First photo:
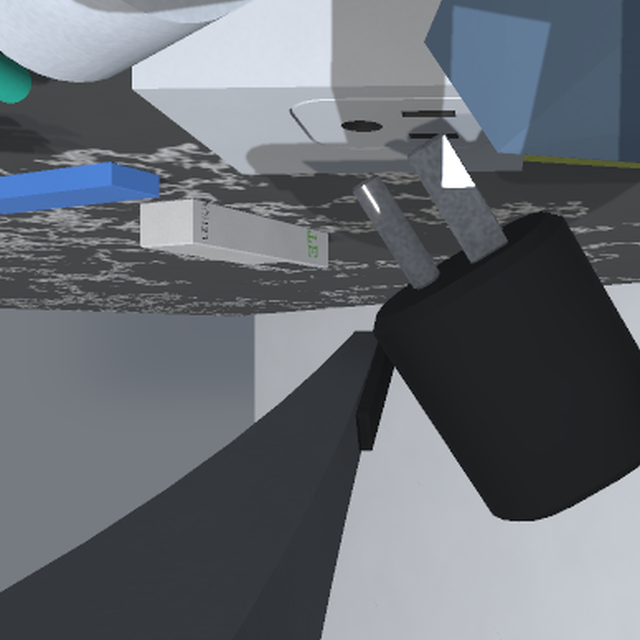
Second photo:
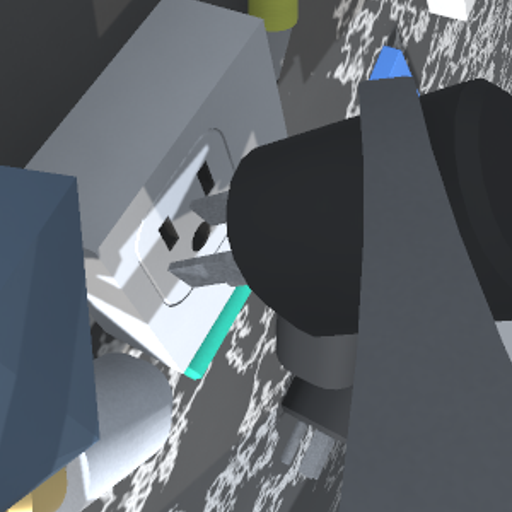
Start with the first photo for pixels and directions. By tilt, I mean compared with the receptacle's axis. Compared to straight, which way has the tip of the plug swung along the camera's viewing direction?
Toward the camera
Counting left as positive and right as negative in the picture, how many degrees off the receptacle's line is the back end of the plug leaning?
-31.8°
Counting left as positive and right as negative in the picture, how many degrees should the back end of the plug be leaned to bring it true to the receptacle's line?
31.8°
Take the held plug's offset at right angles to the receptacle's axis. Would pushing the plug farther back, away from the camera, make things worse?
No
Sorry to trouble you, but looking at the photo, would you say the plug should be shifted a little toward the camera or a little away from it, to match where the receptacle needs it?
away
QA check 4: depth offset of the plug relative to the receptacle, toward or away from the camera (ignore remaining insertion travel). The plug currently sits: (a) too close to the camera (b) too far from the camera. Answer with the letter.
a
